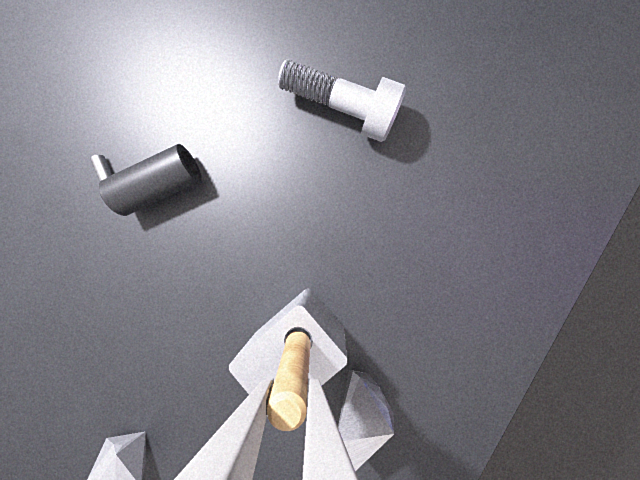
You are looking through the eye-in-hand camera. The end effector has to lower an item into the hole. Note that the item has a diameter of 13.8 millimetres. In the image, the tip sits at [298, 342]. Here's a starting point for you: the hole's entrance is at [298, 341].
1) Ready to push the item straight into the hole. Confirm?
No. Swing the item's rear end 3° left, pivoting on its tip. Move the item 0.8 mm to the near side. Then slide it straight in.
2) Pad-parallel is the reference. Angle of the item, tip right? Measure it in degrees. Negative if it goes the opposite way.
0
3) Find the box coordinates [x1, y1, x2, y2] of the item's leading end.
[289, 333, 307, 351]
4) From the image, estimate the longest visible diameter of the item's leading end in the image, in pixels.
18
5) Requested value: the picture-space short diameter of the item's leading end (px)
18
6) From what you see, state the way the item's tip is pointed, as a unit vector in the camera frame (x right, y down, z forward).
[0.00, 0.00, 1.00]
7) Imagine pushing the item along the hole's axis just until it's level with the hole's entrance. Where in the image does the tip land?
[298, 342]
